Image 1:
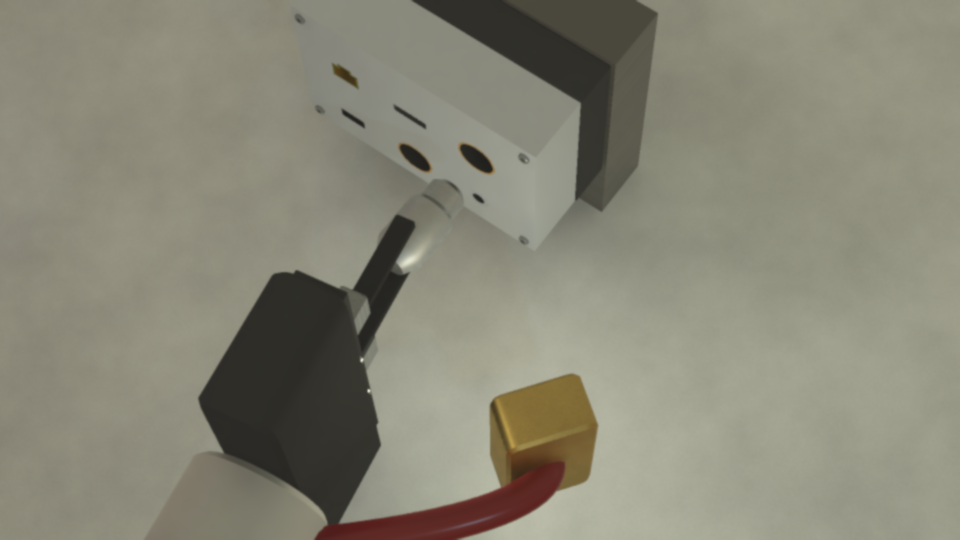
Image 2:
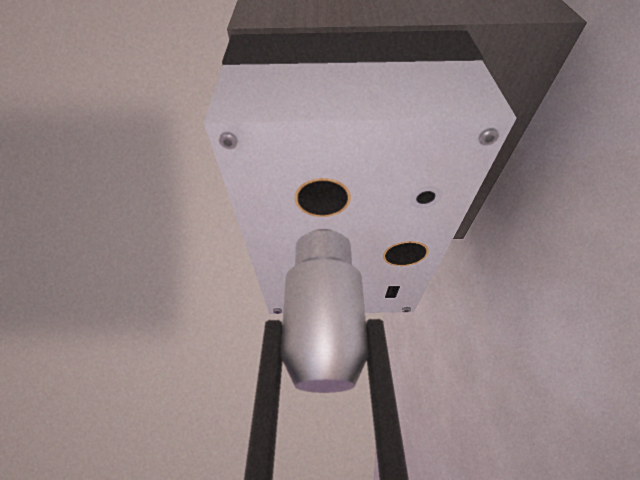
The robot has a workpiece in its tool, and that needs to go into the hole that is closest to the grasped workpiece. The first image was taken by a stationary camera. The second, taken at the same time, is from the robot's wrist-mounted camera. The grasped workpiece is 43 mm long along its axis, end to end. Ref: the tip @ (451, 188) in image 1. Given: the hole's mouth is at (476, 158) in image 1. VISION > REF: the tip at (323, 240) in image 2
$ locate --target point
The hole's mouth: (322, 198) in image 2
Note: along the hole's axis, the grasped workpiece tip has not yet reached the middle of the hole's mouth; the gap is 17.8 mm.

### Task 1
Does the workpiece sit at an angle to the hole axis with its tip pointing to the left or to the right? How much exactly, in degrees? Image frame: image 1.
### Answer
0°
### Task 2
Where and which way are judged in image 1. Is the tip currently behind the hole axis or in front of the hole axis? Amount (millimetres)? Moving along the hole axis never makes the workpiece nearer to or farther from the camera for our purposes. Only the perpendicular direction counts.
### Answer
in front, 0.1 mm
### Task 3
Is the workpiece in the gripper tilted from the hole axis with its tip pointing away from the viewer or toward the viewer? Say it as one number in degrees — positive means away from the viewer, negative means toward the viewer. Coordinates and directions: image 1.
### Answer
0
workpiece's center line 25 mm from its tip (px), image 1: (415, 231)
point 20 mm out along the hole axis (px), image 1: (448, 192)
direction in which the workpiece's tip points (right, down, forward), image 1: [0.59, -0.73, 0.34]
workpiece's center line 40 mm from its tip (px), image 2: (324, 373)
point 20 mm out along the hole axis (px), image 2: (323, 246)
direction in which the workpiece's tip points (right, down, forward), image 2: [0.00, -0.81, 0.59]
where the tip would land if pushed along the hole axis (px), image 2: (322, 198)
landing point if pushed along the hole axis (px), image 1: (476, 158)
